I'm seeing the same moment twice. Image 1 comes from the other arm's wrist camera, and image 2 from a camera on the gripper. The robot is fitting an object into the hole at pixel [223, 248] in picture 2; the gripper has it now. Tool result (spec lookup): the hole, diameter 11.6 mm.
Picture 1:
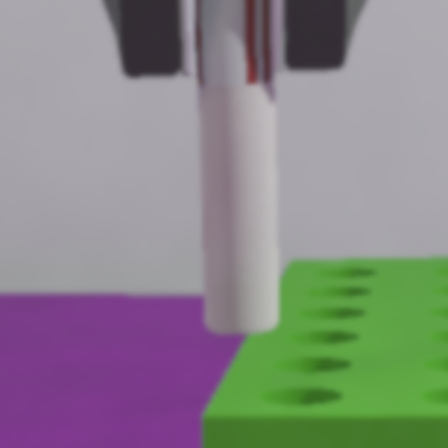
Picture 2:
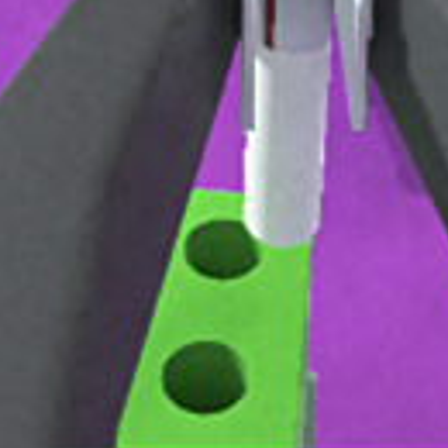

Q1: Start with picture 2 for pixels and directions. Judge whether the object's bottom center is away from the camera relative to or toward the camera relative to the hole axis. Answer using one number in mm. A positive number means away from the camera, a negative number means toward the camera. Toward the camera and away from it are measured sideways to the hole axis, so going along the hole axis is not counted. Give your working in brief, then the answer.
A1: Picture 2: bottom at [282, 222], hole at [223, 248]
Picture 1: bottom at [242, 327], hole at [301, 396]
Let g be the gap along the axis, d the offset away from picture 2's camera, and s the offset to the right in picture 2
s ≈ 8.2 mm
In picture 2 it looks 3.3 mm out along the axis: 0.69 g + 0.73 d - 0.02 s = 3.3
In picture 1 it looks 9.7 mm out along the axis: 0.98 g - 0.21 d = 9.7
Solving: g = 9.1 mm, d = -3.8 mm
Answer: -3.8

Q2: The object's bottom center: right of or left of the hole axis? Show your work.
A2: Bottom at [282, 222], hole at [223, 248]
Gap along the axis ≈ 9.1 mm
Pushed straight in, it lands at [280, 269]
Its miss has a component of 57.9 px right
Scale that way ≈ 7.09 px/mm
Offset = 57.9 / 7.09 = 8.2 mm
Answer: Right
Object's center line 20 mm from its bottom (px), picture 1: [238, 180]
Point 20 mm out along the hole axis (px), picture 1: [301, 250]
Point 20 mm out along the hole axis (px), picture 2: [222, 143]
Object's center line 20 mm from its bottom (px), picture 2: [287, 108]
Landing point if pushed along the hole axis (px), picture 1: [242, 391]
